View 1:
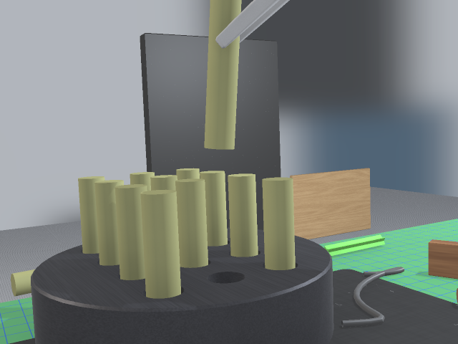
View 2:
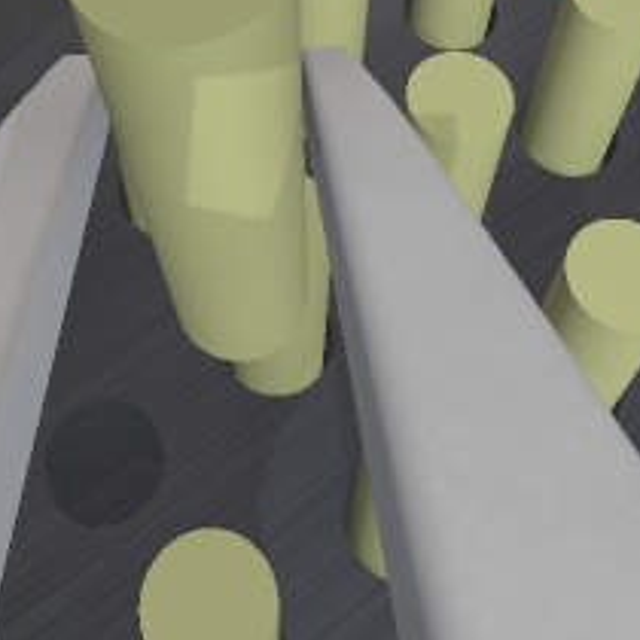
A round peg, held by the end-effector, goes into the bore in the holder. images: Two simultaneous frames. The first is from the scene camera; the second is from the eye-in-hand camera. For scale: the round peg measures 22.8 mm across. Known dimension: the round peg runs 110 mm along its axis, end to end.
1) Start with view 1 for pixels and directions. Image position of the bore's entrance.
(226, 277)
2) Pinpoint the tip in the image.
(219, 148)
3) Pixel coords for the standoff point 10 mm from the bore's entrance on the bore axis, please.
(225, 263)
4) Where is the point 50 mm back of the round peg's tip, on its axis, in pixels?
(222, 80)
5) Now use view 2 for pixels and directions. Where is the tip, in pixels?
(241, 291)
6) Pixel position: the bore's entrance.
(104, 461)
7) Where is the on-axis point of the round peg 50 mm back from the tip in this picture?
(221, 181)
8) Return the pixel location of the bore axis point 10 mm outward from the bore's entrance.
(99, 448)
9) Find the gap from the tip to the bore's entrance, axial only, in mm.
89 mm
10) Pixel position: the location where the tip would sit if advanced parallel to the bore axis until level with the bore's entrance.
(250, 443)
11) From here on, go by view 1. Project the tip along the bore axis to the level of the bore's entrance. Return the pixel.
(223, 264)
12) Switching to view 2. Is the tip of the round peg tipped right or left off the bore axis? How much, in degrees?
Right, 3.0°
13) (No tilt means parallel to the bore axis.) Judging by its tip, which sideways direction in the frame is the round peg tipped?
Right
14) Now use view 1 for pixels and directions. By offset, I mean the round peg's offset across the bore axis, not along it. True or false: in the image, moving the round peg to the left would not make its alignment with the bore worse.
False
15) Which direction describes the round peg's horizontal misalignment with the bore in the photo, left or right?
Left
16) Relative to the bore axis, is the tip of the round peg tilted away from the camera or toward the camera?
Away
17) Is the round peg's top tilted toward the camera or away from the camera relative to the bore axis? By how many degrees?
Toward, 2.0°
